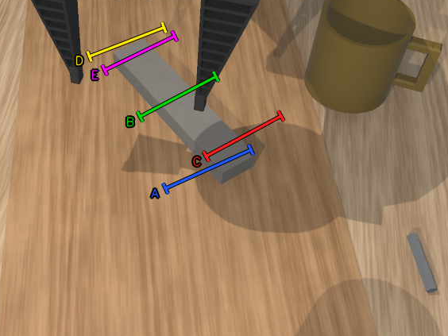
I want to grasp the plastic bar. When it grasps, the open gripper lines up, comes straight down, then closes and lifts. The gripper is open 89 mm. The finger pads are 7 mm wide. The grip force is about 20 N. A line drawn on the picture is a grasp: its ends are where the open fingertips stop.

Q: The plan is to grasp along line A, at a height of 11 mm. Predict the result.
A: It's held firmly, and lifts cleanly.
